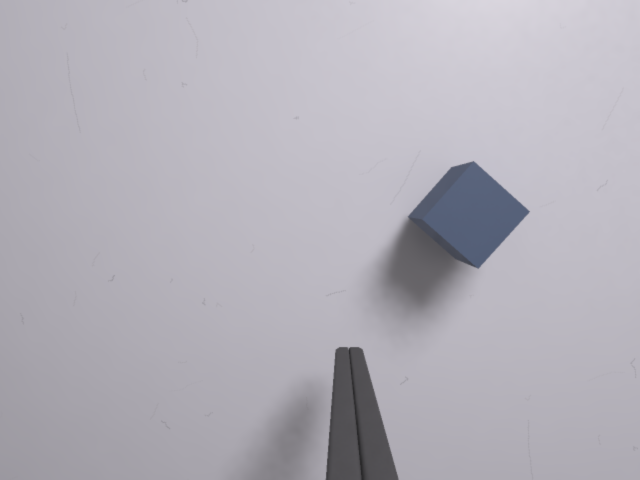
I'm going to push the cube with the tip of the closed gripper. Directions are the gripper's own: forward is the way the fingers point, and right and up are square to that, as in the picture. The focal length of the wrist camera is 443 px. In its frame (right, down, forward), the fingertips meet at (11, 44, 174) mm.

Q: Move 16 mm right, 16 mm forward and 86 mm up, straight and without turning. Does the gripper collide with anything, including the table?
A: No.

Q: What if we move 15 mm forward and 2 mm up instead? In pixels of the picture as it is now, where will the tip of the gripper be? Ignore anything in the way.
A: (346, 325)

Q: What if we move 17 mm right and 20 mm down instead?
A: (389, 390)
